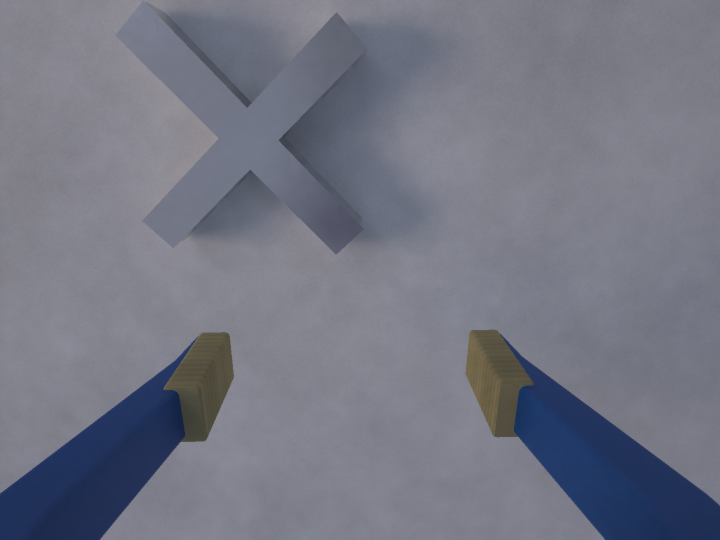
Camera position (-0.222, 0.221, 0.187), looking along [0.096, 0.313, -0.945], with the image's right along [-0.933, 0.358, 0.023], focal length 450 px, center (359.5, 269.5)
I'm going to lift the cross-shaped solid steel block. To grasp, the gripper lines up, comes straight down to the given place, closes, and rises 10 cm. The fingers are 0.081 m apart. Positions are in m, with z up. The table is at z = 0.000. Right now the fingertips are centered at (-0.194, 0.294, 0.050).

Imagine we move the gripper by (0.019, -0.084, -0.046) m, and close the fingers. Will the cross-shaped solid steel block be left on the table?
No.

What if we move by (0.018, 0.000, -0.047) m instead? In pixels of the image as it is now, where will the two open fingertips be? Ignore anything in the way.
(220, 316) and (401, 314)

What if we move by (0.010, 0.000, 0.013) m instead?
(195, 385) and (448, 382)
